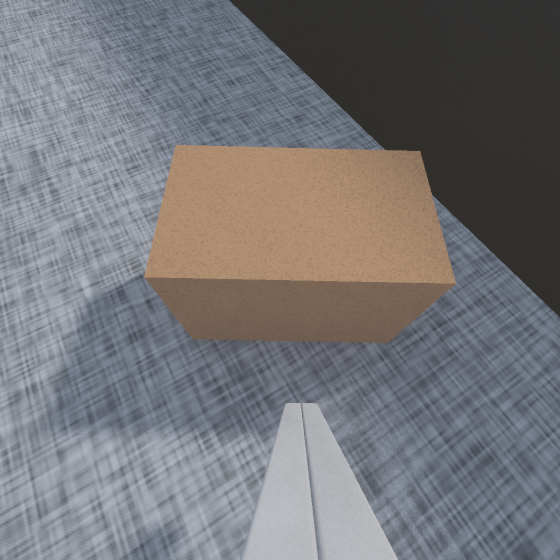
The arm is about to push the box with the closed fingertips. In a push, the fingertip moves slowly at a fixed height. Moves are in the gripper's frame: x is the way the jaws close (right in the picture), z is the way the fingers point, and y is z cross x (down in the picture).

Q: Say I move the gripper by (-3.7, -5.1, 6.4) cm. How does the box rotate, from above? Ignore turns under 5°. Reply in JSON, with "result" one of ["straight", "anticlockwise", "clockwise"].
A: {"result": "clockwise"}

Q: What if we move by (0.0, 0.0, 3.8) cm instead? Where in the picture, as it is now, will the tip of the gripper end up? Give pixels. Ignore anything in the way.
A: (294, 349)

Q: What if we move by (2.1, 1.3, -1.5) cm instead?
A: (360, 472)

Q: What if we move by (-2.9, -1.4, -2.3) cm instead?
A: (208, 436)

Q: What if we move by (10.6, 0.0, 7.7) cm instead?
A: (465, 311)
